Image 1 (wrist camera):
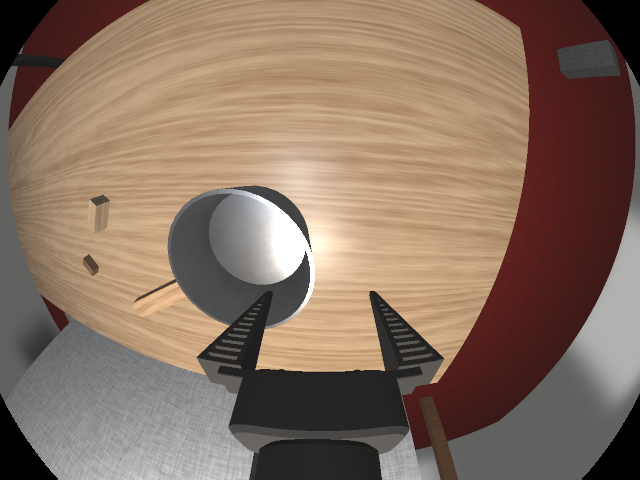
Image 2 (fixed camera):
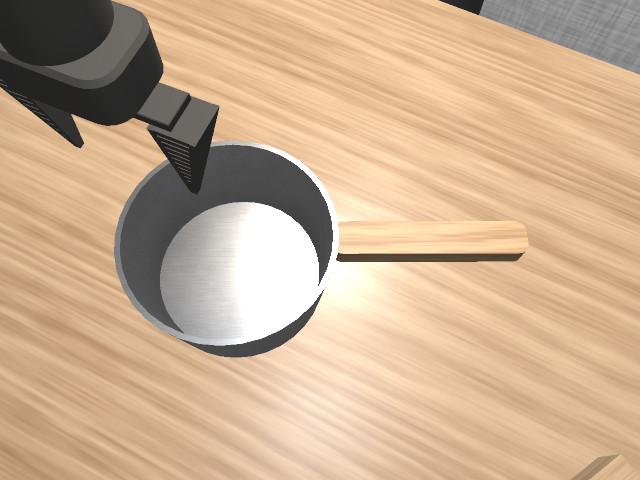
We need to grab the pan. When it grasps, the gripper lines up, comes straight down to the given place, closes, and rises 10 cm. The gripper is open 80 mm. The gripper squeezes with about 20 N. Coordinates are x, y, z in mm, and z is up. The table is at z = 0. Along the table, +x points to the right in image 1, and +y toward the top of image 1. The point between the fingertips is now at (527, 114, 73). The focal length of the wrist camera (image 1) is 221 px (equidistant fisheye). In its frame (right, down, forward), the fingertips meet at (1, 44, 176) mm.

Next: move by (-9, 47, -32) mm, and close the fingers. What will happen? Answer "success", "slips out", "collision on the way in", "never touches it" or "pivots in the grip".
pivots in the grip
